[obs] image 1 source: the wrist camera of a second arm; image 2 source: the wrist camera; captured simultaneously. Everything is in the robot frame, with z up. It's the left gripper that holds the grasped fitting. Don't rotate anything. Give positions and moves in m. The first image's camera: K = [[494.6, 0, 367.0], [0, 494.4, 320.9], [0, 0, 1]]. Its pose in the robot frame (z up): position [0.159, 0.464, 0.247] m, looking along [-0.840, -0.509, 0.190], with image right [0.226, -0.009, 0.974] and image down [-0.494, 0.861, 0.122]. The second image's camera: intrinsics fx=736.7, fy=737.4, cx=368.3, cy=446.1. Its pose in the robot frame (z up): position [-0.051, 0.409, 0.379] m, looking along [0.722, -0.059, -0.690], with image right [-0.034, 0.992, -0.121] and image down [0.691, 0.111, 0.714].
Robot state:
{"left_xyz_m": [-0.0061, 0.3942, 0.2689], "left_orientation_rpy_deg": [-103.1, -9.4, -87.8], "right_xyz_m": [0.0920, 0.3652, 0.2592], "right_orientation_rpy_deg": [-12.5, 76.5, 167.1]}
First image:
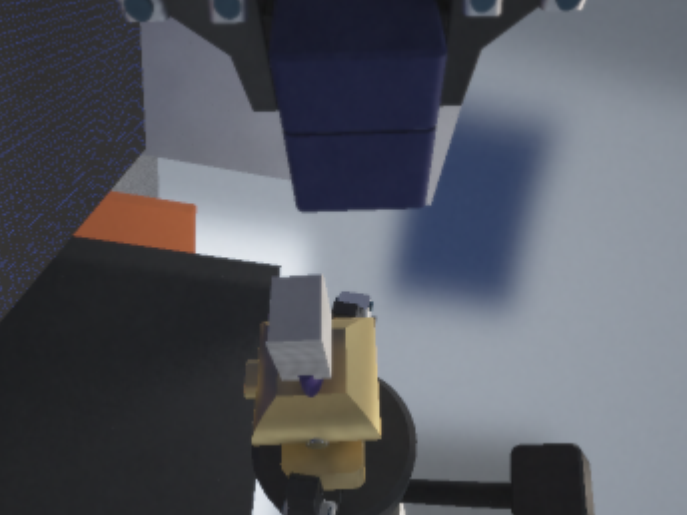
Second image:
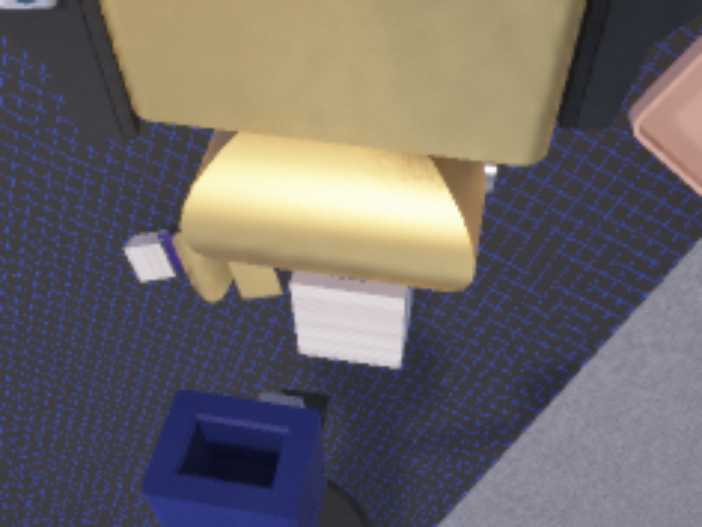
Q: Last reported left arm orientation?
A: [-103.1, -9.4, -87.8]

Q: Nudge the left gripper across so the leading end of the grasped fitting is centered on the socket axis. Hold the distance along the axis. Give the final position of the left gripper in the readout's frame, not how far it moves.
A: [-0.0023, 0.3668, 0.2851]
